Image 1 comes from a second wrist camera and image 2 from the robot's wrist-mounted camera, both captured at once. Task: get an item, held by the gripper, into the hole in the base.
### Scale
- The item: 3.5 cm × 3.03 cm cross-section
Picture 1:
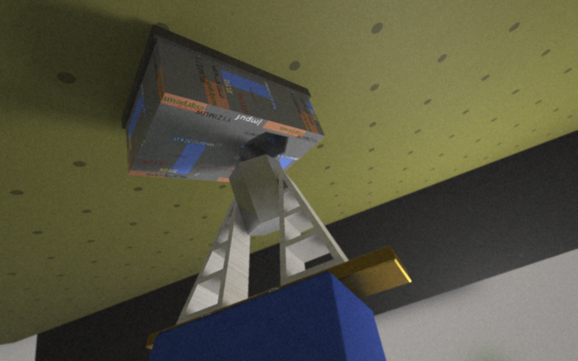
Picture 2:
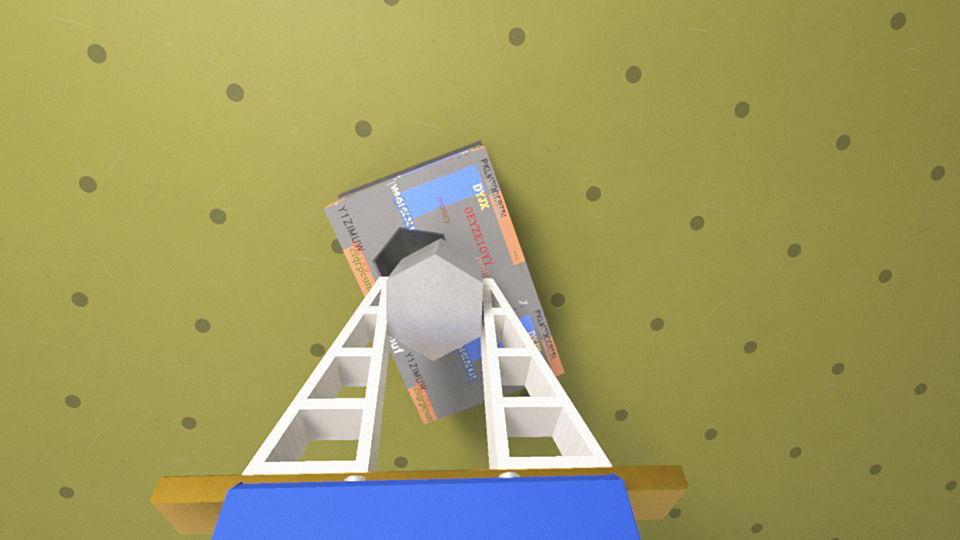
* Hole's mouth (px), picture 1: (263, 149)
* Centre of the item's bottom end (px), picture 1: (254, 169)
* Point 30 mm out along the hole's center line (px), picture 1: (276, 188)
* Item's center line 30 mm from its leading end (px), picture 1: (269, 210)
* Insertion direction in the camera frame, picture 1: [-0.30, -0.86, 0.42]
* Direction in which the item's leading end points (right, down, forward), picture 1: [-0.37, -0.86, 0.36]
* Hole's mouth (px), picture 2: (417, 267)
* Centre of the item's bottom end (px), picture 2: (440, 281)
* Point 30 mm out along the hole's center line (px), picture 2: (412, 290)
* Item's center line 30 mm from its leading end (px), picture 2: (435, 301)
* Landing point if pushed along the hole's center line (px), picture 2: (440, 273)
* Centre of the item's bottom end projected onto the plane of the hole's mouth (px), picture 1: (250, 155)
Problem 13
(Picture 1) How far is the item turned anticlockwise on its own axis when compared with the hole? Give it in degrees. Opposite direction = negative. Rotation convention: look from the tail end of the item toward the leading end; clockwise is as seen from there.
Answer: -22
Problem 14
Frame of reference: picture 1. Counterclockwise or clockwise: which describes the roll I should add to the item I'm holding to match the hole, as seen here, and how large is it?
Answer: Counterclockwise, 22°.
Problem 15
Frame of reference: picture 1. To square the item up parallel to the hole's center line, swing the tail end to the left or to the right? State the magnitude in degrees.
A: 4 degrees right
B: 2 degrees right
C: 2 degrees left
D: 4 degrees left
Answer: D
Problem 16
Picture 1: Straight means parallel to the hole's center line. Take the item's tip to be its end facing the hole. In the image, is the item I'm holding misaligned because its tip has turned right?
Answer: No
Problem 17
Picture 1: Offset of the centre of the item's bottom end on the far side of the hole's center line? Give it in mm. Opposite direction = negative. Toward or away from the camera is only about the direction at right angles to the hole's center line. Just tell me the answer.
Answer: +2
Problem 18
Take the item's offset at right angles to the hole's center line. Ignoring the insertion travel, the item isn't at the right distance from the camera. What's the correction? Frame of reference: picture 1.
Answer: Bring it closer to the camera.
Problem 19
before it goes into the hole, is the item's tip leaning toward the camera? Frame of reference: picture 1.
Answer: yes
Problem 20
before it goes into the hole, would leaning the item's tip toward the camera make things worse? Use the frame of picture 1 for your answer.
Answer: yes
